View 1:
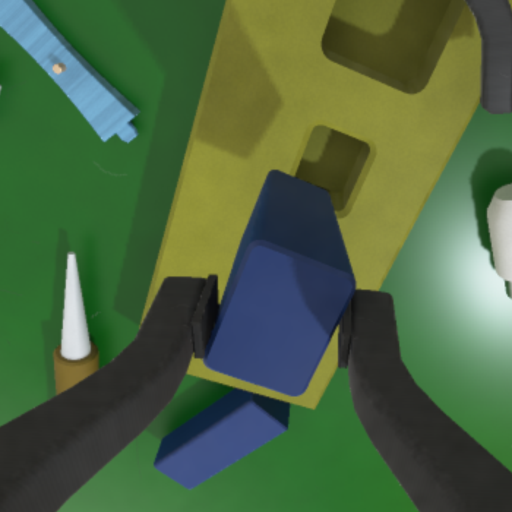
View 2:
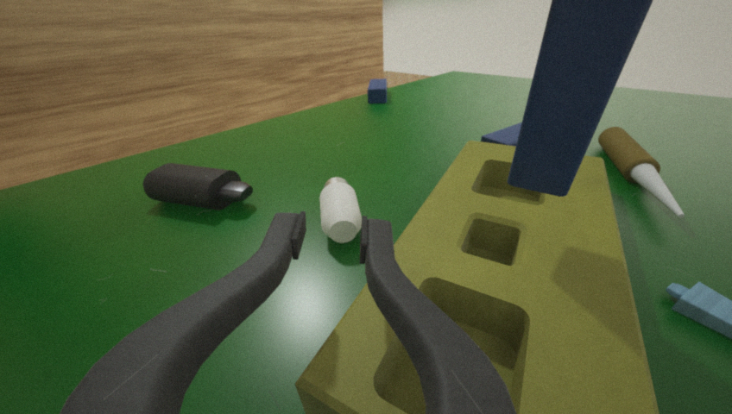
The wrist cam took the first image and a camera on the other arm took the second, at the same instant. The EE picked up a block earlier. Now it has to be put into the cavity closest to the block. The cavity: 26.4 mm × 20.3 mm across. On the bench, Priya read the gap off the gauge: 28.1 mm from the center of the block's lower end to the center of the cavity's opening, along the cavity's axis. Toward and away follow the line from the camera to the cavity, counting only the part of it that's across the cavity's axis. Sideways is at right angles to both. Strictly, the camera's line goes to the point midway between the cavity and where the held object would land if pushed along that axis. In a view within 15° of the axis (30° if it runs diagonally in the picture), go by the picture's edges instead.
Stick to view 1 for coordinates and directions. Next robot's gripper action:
Swing the block's back end 3° to the left and 11° further from the camera, pivoting on its leading end. Twist it 2° anticlockwise, as seen from its back end. Shift the block 12.4 mm to the right and 5.2 mm nearer to the camera. Then push it straight in.

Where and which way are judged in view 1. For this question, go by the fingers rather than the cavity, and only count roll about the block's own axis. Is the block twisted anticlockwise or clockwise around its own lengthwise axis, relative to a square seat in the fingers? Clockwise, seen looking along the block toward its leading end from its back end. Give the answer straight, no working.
Clockwise
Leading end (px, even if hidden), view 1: (285, 219)
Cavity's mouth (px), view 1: (329, 172)
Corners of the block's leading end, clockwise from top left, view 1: (272, 169), (328, 194), (297, 265), (242, 244)
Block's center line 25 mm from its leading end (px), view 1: (283, 245)
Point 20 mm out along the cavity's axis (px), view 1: (329, 195)
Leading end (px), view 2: (540, 171)
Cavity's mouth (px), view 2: (492, 236)
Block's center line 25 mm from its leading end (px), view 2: (562, 108)
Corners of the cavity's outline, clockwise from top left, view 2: (474, 213), (522, 225), (514, 264), (459, 247)
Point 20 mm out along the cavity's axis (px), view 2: (502, 195)
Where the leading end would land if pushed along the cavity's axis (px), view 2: (522, 231)
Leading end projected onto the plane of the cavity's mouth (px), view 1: (291, 183)
